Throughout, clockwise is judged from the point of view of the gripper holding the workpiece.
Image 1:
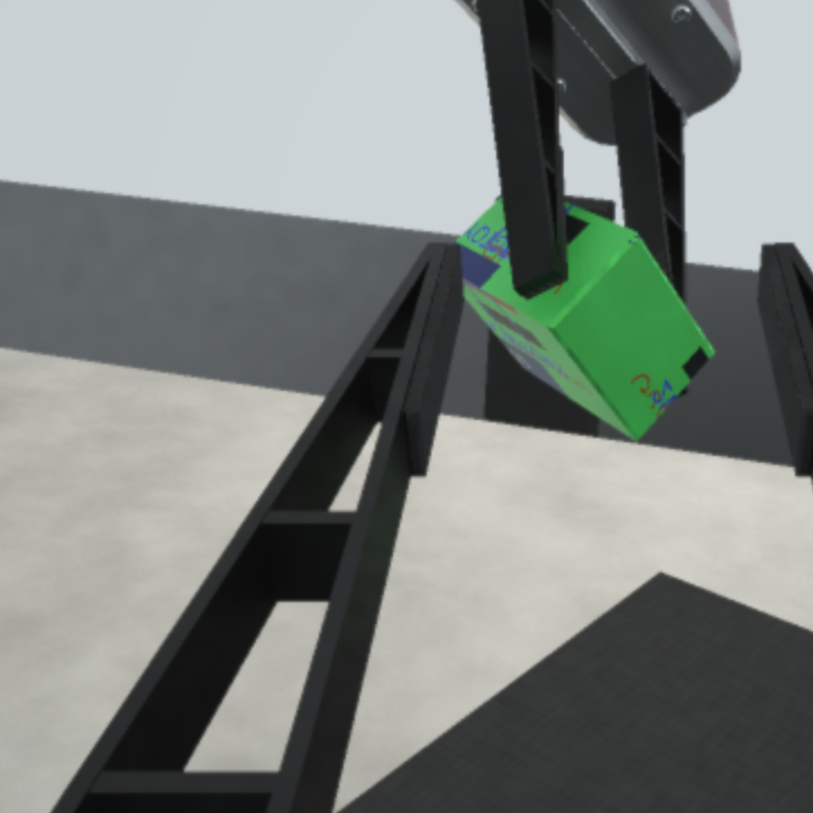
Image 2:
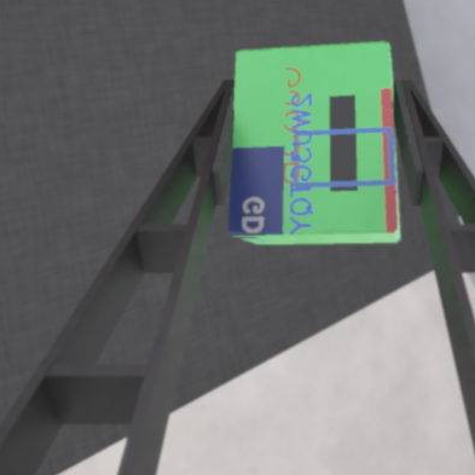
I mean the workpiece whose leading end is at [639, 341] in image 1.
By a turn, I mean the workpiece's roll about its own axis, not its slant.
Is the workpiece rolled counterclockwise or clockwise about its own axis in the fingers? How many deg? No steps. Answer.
counterclockwise, 8.6 degrees
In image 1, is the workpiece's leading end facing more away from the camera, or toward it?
toward
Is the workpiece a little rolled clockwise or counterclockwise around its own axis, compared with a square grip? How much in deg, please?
counterclockwise, 8.6 degrees
